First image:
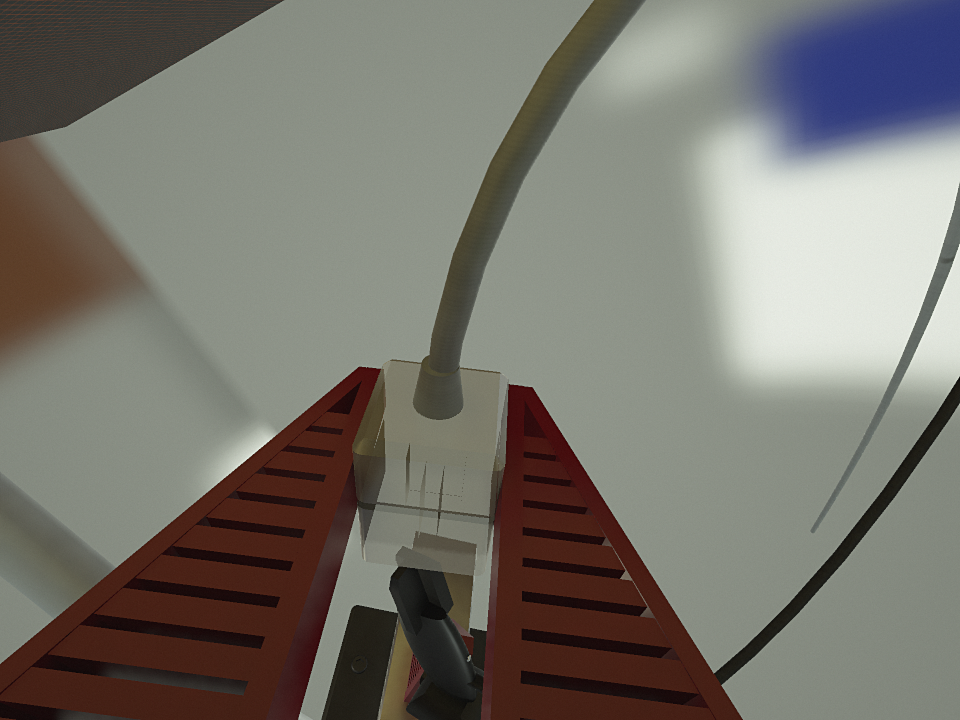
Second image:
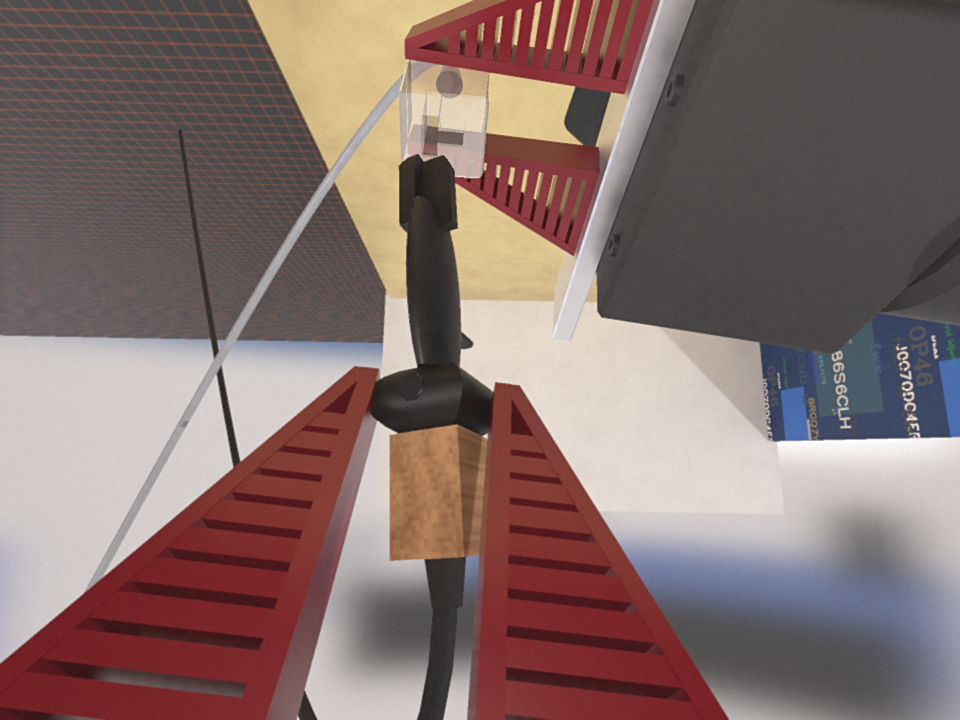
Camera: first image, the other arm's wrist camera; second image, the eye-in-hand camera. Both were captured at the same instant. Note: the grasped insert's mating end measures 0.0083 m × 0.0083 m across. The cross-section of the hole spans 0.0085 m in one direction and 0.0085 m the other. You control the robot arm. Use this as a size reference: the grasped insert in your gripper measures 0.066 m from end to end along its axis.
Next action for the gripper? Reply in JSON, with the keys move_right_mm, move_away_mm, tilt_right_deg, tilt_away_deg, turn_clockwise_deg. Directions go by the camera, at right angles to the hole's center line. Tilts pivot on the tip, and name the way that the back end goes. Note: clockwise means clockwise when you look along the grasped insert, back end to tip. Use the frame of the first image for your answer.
{"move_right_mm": 4.1, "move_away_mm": -1.9, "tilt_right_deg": -15, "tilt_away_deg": 9, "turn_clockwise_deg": 27}
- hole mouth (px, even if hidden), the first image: [431, 517]
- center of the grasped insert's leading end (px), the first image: [405, 564]
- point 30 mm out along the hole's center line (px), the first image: [425, 611]
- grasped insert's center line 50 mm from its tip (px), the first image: [461, 709]
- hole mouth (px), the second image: [442, 138]
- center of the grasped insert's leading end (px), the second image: [430, 163]
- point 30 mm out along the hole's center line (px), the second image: [431, 230]
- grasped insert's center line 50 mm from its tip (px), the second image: [440, 439]
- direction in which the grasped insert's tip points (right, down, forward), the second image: [-0.06, -0.93, 0.35]
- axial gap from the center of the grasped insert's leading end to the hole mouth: 1.66 cm
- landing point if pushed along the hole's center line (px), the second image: [437, 117]
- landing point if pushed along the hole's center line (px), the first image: [405, 506]
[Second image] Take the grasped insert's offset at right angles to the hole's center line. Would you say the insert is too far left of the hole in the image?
Yes
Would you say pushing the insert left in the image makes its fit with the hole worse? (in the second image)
Yes
